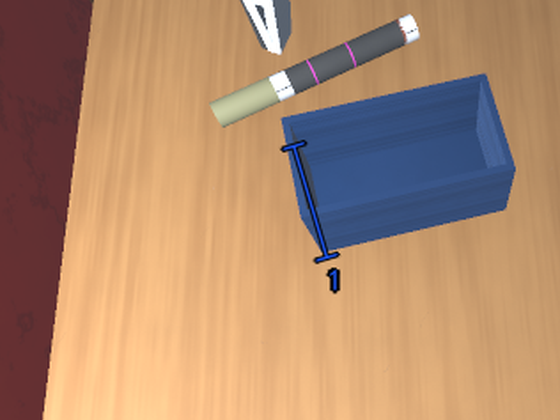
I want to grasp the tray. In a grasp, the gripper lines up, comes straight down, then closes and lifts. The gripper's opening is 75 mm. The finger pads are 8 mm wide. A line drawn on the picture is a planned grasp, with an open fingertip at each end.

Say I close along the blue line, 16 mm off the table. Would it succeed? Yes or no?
Yes
